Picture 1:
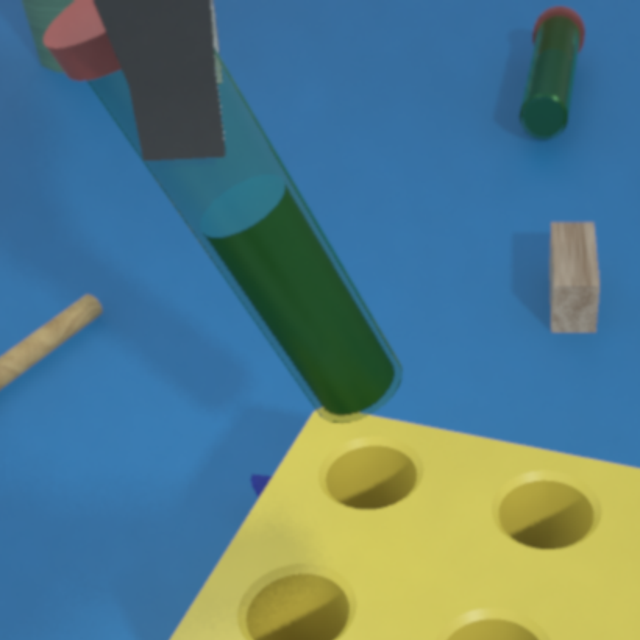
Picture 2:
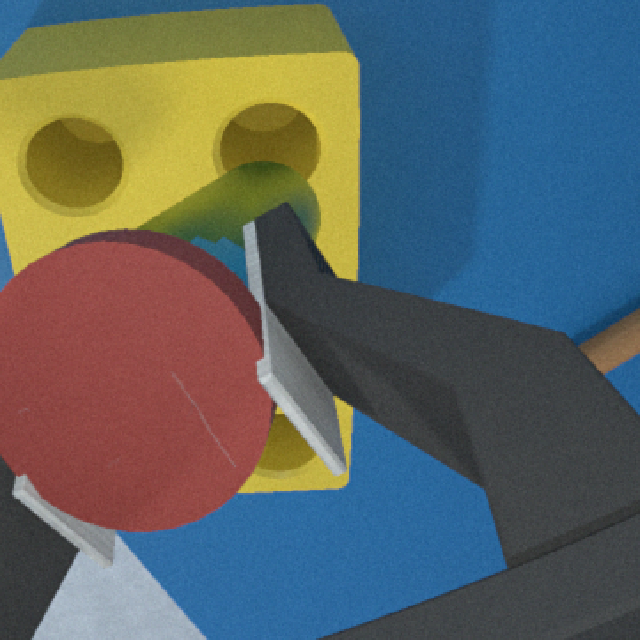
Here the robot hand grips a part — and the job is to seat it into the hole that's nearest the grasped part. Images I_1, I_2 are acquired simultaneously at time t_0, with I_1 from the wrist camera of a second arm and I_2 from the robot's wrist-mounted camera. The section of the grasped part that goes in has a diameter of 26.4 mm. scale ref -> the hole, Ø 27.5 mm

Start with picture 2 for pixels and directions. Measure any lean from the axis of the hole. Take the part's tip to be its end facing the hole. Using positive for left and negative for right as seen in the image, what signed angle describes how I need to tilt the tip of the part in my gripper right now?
8°
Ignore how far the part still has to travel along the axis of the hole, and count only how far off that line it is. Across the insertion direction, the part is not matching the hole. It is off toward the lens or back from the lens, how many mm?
Back from the lens, 1.0 mm.
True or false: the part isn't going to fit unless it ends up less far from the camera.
True
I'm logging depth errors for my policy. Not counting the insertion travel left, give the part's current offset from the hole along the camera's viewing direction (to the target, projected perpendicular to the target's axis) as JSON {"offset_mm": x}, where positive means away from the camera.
{"offset_mm": 1.0}
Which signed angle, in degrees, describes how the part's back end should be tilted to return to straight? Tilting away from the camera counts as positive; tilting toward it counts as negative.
+19°
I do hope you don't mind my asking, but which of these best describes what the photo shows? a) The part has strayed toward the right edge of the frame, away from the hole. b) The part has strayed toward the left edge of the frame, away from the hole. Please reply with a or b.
b
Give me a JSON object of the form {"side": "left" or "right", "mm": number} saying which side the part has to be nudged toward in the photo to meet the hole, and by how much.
{"side": "right", "mm": 3.3}
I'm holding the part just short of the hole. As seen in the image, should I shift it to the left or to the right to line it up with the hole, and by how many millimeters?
To the right, 3.3 mm
